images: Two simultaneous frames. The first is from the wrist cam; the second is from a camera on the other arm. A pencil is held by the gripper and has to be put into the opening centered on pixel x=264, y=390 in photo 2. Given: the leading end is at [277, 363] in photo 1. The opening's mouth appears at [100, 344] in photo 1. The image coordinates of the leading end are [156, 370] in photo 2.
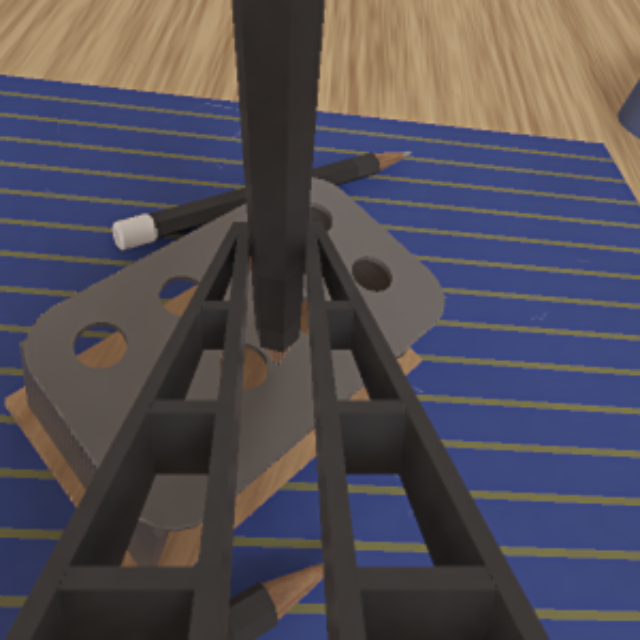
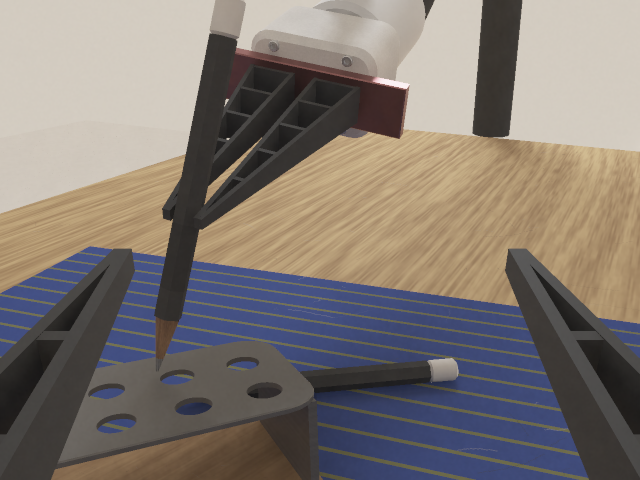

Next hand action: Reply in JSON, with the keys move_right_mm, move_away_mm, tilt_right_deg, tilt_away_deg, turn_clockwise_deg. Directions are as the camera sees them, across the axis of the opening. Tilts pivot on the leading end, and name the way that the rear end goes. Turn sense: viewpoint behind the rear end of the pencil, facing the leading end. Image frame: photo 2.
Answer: {"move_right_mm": 34.8, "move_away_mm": -20.8, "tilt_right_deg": -15, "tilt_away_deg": -2, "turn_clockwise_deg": 0}
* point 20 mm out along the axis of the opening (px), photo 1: [103, 296]
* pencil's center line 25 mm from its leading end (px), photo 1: [277, 321]
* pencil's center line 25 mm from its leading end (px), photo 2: [170, 302]
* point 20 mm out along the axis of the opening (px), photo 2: [261, 332]
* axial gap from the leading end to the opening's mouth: 1.5 mm
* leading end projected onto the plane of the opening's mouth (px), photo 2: [157, 375]
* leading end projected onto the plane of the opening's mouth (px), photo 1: [275, 366]
